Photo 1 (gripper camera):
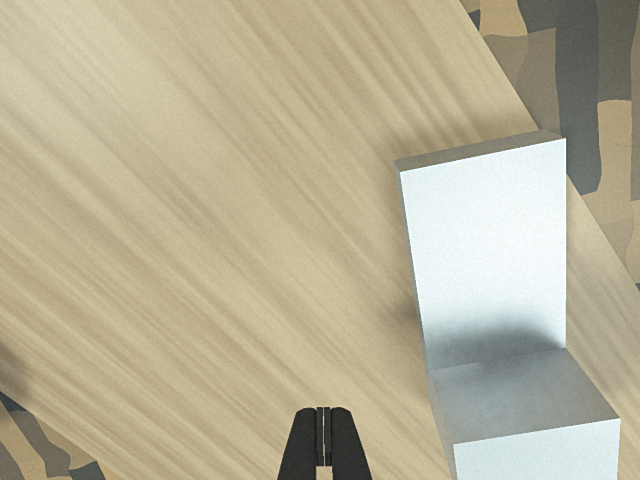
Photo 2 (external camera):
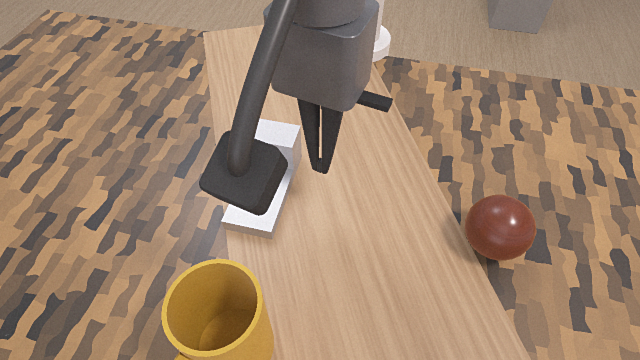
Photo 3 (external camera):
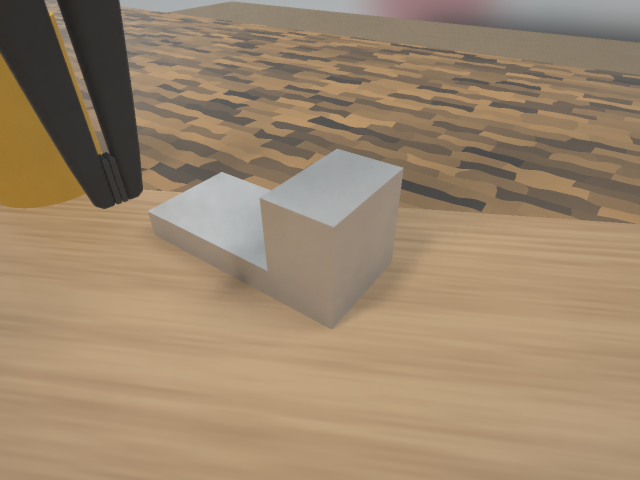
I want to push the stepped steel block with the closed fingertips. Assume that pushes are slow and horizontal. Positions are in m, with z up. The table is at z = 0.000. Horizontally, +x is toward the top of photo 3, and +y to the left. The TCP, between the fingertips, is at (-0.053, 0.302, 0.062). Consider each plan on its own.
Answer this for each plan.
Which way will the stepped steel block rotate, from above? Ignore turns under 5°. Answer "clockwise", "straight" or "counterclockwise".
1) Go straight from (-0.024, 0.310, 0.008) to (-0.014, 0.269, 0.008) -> clockwise
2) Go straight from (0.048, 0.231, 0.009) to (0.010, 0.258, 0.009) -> counterclockwise
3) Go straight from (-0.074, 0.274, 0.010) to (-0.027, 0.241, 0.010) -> counterclockwise
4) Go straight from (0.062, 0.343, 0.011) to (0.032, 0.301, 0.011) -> straight
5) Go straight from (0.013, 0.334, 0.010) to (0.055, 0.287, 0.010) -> clockwise
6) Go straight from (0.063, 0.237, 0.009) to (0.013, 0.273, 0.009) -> counterclockwise
